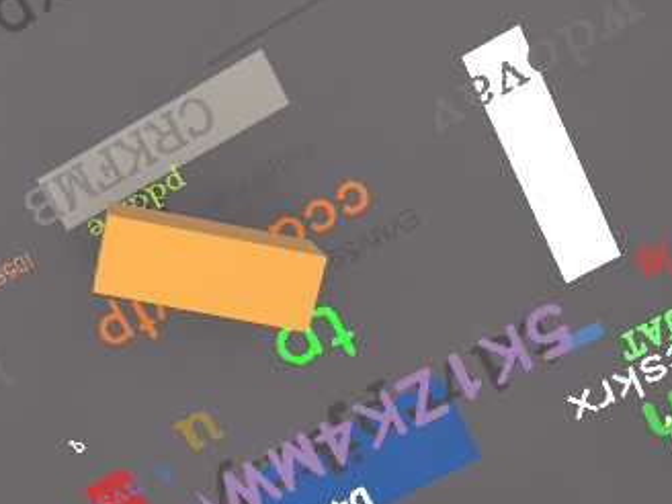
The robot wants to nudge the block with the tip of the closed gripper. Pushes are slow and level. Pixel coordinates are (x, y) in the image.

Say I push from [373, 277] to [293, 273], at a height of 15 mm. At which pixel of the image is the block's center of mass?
[205, 265]

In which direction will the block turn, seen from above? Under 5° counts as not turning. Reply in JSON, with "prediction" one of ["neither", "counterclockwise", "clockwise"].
{"prediction": "neither"}
